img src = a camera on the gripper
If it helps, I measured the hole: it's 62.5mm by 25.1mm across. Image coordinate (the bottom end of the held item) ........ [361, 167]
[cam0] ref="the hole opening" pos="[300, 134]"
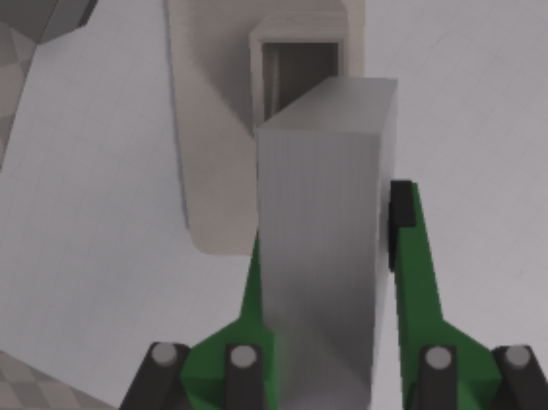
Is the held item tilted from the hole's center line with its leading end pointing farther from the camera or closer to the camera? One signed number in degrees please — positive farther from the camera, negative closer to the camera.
8
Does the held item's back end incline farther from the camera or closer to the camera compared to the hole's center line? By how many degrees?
Closer, 8 degrees
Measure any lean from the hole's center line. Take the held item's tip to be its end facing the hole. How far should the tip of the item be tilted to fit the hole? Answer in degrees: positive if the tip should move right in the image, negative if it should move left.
-7°
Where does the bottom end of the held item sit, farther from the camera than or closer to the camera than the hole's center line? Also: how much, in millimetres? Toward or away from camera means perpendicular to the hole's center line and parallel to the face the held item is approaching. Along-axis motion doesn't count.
Farther, 5.7 mm
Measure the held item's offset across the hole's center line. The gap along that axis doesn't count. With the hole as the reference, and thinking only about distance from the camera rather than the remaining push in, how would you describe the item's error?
Further from the camera than the target
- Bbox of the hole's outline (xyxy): [260, 43, 338, 216]
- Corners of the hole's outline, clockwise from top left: [260, 44], [338, 43], [337, 216], [268, 215]
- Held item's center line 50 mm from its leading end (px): [343, 219]
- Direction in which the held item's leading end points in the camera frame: [0.13, -0.31, 0.94]
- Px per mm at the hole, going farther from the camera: 2.8
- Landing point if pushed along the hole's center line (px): [360, 153]
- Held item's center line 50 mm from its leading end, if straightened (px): [367, 246]
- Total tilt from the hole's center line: 11 degrees
